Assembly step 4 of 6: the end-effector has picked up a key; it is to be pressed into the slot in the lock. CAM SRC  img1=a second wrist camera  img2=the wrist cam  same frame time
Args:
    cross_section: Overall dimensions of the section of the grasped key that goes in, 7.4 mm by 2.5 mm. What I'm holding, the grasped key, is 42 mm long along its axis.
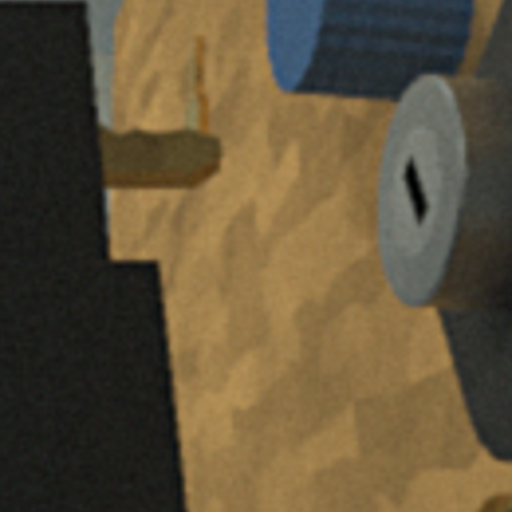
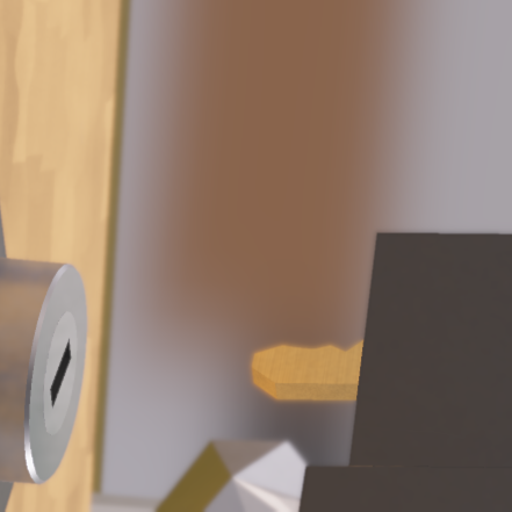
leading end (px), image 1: (219, 154)
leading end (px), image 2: (253, 368)
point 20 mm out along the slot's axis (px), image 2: (245, 389)
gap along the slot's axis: 20 mm
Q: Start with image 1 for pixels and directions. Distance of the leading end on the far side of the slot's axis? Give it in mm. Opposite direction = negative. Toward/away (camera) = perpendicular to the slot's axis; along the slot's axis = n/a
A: 3
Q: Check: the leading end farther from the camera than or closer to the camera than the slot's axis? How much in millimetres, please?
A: farther, 3 mm
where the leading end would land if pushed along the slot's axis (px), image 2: (68, 352)
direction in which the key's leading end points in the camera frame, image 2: [-1.00, -0.01, 0.00]
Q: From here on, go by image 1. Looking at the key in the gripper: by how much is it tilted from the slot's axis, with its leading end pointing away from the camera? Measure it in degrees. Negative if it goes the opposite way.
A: -4
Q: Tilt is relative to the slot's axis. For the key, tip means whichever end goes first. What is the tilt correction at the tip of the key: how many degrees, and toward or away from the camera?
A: 4° away from the camera
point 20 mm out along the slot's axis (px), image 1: (227, 177)
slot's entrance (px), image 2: (60, 373)
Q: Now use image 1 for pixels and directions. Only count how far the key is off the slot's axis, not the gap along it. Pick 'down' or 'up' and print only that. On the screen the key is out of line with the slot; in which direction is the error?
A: up
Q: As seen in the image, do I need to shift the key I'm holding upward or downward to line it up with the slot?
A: downward
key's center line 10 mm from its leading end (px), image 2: (343, 369)
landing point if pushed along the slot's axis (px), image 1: (408, 168)
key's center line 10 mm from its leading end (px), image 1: (120, 154)
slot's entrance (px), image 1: (415, 190)
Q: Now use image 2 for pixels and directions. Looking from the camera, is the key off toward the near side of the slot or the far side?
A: Far side
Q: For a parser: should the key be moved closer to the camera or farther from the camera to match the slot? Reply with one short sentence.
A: It should be moved closer to the camera.
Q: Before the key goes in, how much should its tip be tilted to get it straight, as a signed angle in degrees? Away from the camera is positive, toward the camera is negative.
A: -4°
